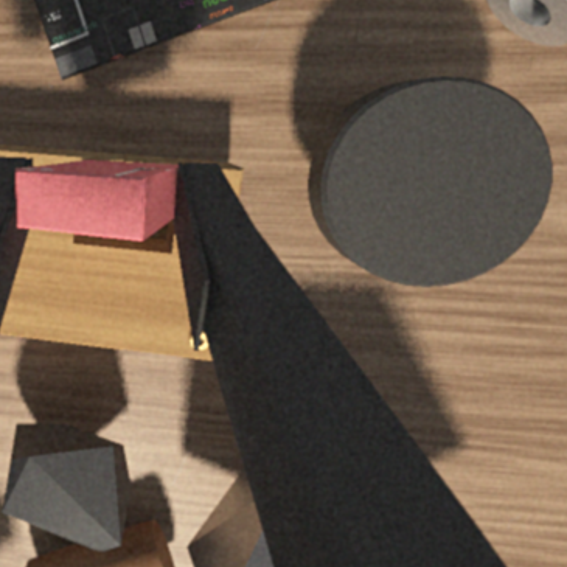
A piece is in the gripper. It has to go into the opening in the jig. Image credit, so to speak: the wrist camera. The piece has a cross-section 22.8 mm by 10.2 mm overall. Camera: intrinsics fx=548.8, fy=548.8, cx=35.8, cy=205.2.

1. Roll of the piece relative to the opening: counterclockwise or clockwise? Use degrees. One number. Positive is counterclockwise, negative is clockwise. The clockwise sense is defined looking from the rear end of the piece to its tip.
3

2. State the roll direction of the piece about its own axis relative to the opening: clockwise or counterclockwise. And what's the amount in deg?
counterclockwise, 3°

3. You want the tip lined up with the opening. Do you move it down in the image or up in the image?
down

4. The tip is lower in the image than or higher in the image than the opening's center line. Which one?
higher

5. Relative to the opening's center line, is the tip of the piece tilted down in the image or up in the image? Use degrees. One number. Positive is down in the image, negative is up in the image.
1

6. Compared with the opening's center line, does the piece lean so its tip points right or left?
right

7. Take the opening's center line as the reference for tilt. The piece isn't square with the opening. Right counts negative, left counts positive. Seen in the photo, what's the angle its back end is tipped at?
16°

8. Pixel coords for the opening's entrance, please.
[124, 225]

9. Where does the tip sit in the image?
[132, 184]

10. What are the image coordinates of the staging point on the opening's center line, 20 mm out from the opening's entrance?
[126, 242]

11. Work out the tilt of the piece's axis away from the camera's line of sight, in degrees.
15°

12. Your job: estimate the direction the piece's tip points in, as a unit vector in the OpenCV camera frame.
[0.41, -0.12, 0.90]

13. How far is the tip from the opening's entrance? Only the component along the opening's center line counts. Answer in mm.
Hard to tell when looking along the axis: probably 4 to 19 mm. A side view would help.

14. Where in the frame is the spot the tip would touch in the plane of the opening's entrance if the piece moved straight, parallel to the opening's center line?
[131, 179]
